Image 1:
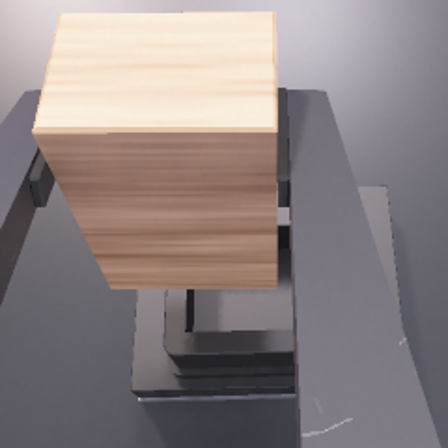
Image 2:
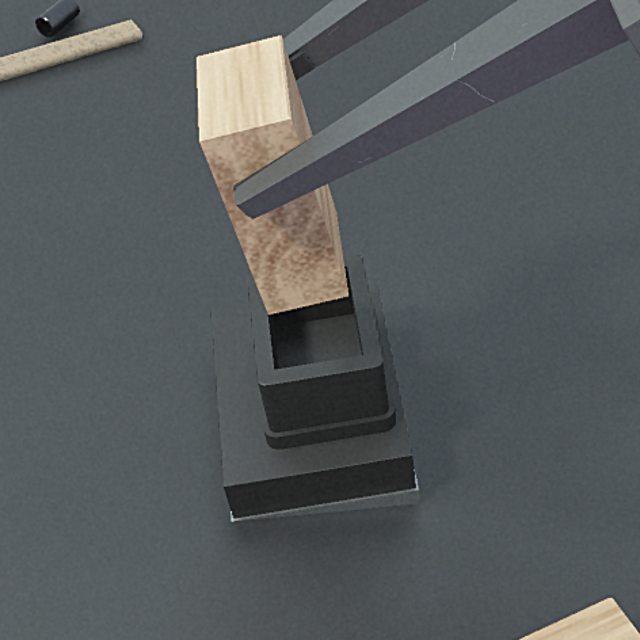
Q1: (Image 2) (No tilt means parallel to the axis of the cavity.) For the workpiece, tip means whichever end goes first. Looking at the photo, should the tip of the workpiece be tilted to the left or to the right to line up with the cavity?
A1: To the left.
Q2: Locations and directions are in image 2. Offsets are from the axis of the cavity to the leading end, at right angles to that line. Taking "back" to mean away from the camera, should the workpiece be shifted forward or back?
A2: back
